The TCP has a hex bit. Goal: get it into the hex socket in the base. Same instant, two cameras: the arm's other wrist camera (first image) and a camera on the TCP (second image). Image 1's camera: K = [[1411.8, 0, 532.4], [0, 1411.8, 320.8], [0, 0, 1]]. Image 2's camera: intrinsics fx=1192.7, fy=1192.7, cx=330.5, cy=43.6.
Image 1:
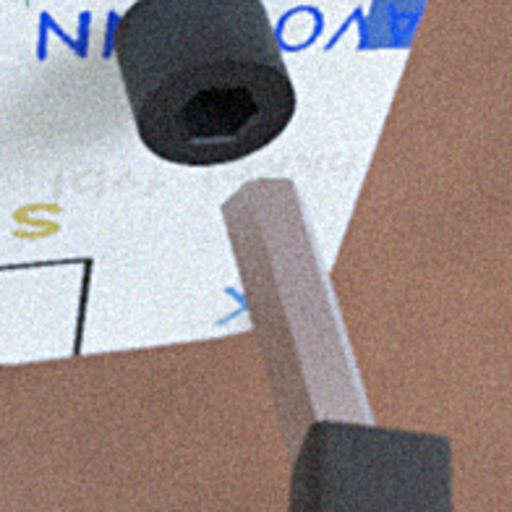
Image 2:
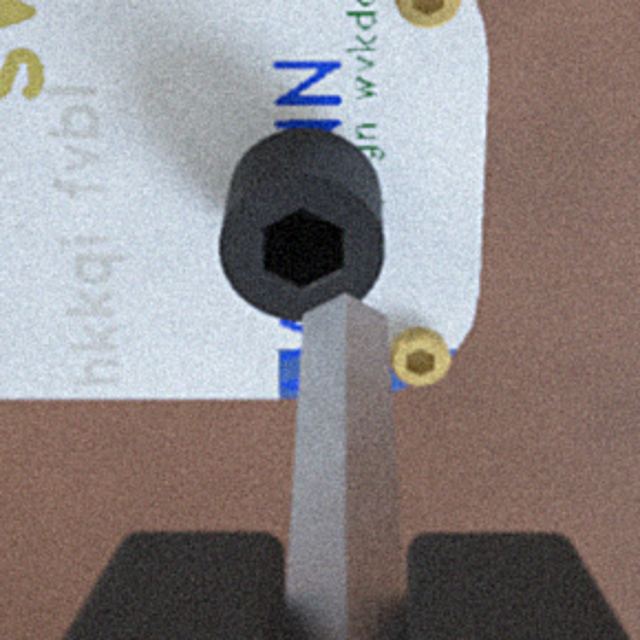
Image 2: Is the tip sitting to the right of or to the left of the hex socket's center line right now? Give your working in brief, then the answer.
Tip at (345, 332), hex socket at (301, 250)
Gap along the axis ≈ 12.1 mm
Pushed straight in, it lands at (344, 250)
Its miss has a component of 43.1 px to the right
Scale that way ≈ 11.86 px/mm
Offset = 43.1 / 11.86 = 3.6 mm
Answer: Right

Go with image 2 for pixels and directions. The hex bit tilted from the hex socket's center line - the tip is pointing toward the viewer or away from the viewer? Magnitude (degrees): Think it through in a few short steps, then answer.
If it were straight, the hex bit would be seen about 34° from end-on
It's seen about 32° from end-on
Its back end leans 34 - 32 = 2° toward the viewer, so its tip points away from the viewer
Answer: 2° away

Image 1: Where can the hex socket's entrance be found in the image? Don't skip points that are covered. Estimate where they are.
(218, 115)

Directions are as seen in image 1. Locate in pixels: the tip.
(261, 198)

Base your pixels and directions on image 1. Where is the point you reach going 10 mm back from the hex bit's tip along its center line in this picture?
(290, 299)

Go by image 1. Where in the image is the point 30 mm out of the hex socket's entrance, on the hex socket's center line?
(312, 407)

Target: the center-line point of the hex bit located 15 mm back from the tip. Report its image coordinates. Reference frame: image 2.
(345, 463)

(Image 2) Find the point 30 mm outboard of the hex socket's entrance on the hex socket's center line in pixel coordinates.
(285, 500)

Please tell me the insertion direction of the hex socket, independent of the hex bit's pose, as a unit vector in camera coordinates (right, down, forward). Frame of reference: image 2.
[0.01, -0.34, 0.94]

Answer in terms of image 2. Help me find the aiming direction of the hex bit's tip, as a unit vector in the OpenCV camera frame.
[0.01, -0.32, 0.95]

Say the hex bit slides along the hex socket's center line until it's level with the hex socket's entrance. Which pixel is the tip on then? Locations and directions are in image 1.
(224, 87)
